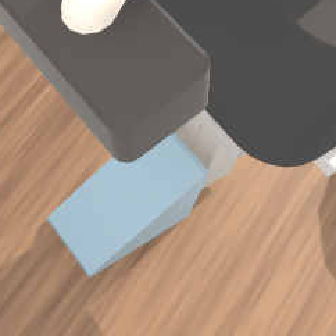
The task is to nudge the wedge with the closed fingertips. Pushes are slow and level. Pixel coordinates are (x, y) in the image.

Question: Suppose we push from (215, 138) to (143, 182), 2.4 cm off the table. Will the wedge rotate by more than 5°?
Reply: No.
